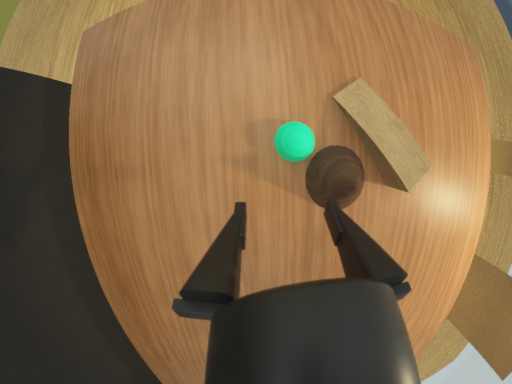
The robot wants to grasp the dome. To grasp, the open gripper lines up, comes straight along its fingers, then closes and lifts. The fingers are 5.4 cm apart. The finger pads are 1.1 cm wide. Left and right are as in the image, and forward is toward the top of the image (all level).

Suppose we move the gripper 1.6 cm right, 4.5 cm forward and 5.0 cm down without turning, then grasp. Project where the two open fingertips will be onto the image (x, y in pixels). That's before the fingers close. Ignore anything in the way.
(267, 144) and (325, 144)

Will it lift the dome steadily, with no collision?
No.
